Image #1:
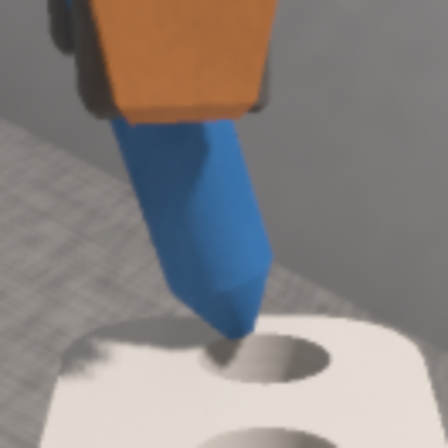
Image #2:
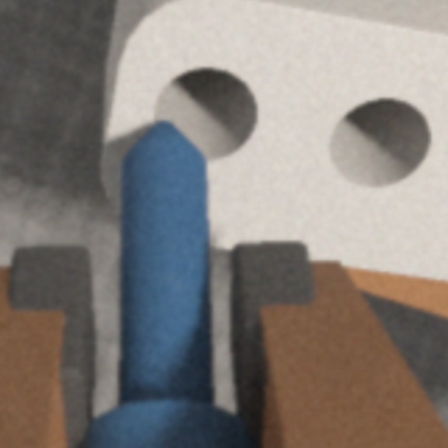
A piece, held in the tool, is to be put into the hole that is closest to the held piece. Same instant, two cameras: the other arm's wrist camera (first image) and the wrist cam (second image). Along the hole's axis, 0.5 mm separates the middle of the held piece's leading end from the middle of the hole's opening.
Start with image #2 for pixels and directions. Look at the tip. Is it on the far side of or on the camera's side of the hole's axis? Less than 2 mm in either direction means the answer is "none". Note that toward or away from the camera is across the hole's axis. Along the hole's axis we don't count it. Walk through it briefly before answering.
Image #2: tip at x=163, y=128, hole at x=205, y=115
Image #1: tip at x=240, y=332, hole at x=264, y=357
Let g be the gap along the axis, d the offset away from image #2's camera, and s the offset to the right in image #2
s ≈ -3.8 mm
In image #2 it looks 0.8 mm out along the axis: 0.49 g + 0.87 d + 0.03 s = 0.8
In image #1 it looks 1.7 mm out along the axis: 0.93 g - 0.09 d - 0.35 s = 1.7
Solving: g = 0.5 mm, d = 0.8 mm
Answer: none
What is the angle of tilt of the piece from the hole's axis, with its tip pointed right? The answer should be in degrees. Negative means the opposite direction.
+1
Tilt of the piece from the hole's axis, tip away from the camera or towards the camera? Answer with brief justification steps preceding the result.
If it were straight, the piece would be seen about 30° from end-on
It's seen about 47° from end-on
Its back end leans 47 - 30 = 17° away from the camera, so its tip points towards the camera
Answer: towards
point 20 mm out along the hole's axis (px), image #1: x=264, y=32
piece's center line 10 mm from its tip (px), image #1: x=194, y=191
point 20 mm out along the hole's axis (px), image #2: x=216, y=248
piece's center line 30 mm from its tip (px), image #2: x=166, y=426
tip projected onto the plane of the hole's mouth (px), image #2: x=163, y=125
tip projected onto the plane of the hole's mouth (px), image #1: x=240, y=339
